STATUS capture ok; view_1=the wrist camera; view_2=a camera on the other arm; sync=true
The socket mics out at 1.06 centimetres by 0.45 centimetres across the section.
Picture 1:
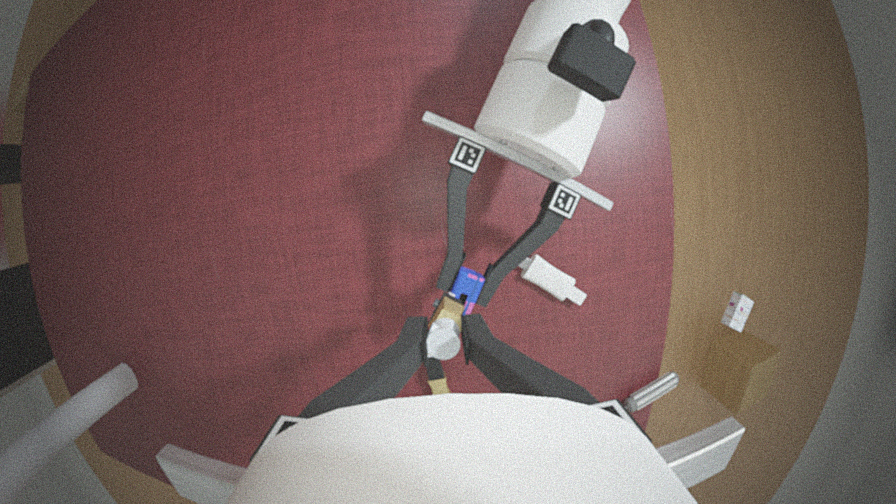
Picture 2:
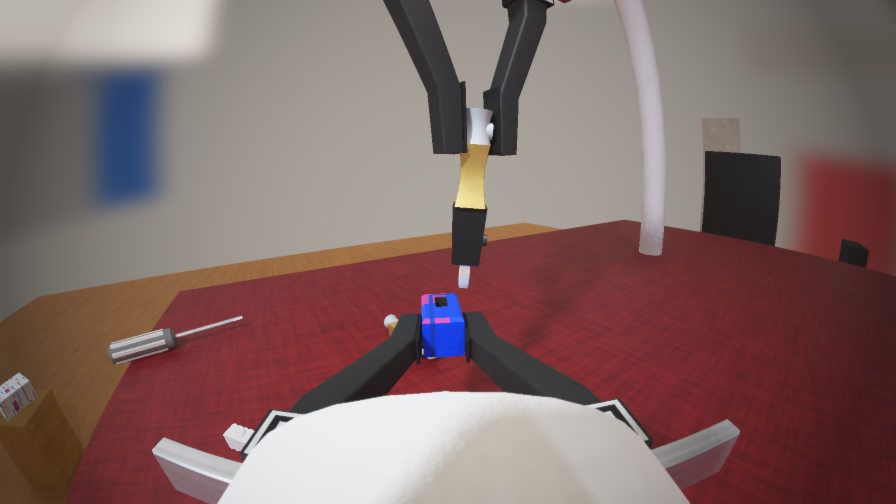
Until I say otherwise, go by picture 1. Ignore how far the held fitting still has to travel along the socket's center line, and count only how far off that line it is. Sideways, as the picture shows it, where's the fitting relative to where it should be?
Too far left
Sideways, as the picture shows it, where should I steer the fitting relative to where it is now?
Further right
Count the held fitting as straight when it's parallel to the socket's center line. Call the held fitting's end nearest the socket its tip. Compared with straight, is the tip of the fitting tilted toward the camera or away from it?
The tip is tilted 5° away from the camera.
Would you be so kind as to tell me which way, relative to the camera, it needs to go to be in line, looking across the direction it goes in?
Away from the camera
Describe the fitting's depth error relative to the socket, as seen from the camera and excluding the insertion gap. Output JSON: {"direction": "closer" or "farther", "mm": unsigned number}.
{"direction": "closer", "mm": 4.9}
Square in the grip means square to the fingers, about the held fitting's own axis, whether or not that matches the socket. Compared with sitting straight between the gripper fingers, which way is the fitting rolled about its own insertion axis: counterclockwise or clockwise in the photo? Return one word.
clockwise
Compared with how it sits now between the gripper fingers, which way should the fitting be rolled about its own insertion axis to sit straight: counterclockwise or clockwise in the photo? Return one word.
counterclockwise
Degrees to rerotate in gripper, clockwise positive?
-30°
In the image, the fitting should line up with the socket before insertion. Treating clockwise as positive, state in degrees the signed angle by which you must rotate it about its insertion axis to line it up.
-7°
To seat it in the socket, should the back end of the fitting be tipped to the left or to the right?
right
